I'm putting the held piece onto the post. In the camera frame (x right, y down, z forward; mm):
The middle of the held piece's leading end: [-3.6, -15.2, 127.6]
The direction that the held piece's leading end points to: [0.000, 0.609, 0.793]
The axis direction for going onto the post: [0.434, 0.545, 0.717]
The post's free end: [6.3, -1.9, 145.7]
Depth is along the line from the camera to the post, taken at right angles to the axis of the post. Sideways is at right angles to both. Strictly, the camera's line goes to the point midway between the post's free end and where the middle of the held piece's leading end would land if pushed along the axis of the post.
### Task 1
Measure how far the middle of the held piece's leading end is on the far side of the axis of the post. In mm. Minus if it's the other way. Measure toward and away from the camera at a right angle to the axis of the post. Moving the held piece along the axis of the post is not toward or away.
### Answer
-1
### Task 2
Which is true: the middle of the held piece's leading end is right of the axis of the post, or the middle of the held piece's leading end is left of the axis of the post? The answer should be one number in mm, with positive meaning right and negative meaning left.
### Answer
+1
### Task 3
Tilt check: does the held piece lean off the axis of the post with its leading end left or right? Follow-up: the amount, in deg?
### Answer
left, 23.1°
